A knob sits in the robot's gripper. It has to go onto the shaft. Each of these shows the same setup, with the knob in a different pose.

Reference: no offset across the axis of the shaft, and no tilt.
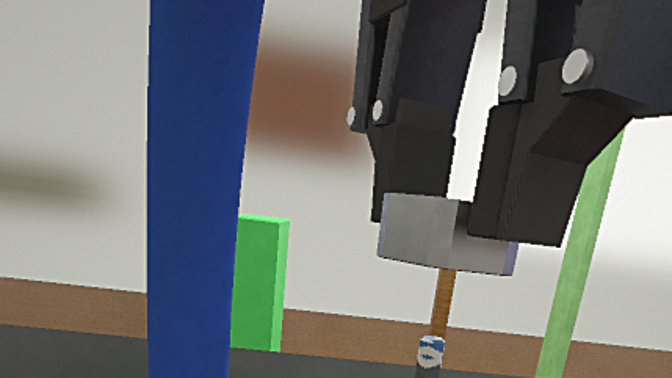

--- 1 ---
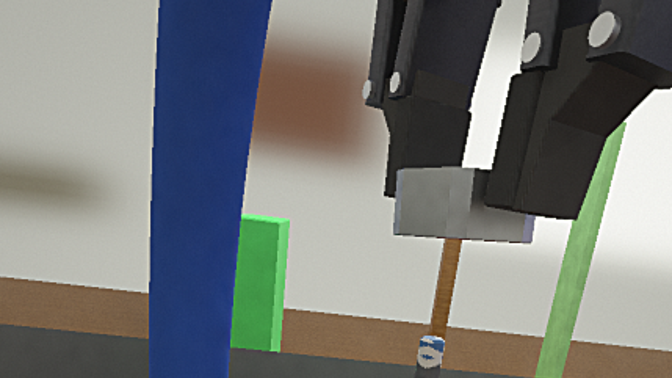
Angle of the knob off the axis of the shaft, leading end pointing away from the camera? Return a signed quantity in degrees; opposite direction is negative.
-1
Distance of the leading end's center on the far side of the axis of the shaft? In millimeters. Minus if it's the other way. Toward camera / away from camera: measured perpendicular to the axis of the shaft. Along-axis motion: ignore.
2.2

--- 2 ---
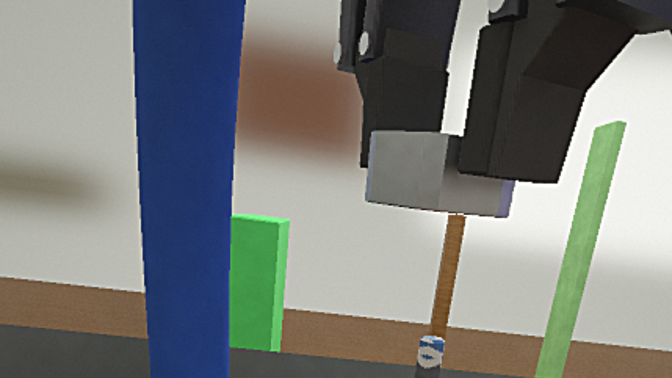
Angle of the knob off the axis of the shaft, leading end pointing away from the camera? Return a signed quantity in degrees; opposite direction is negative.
3
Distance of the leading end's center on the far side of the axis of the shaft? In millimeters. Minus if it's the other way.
-3.1

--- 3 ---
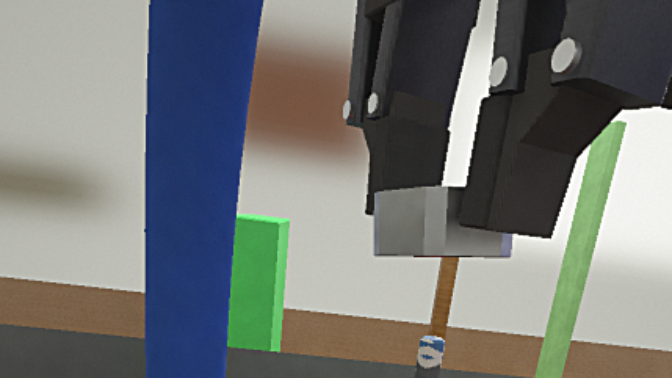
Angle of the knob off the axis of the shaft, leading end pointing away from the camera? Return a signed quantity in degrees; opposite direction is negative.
-3
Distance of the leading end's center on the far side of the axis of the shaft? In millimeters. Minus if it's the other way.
0.9

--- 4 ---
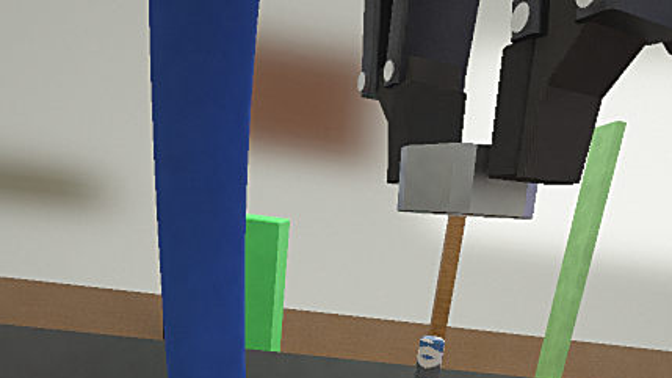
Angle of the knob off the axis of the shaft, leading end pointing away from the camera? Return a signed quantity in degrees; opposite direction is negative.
1
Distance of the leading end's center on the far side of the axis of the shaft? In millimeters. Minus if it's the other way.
7.0

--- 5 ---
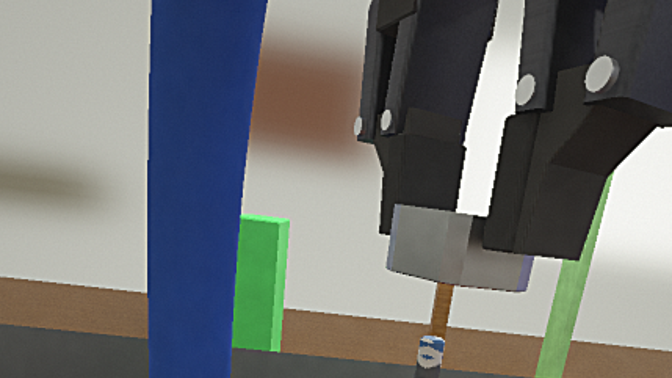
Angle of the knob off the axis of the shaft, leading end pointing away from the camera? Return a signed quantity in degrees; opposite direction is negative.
1
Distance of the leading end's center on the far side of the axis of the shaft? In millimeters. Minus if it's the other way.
-4.2

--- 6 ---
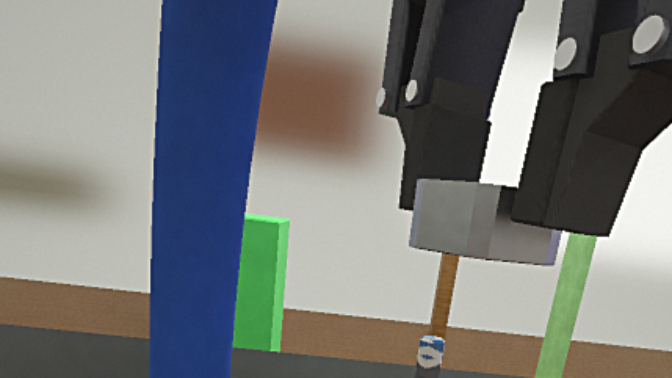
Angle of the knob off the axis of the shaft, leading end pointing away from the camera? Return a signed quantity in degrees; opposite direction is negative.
1
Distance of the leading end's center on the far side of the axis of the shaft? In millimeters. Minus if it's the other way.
-4.3

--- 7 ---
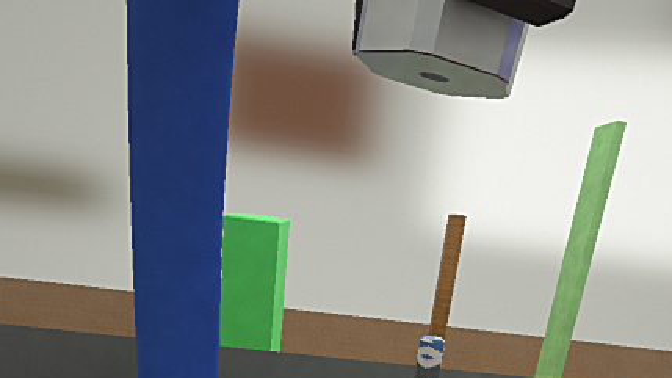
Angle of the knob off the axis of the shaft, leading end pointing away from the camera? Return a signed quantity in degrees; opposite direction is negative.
2
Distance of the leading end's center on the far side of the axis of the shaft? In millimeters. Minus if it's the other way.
-6.0
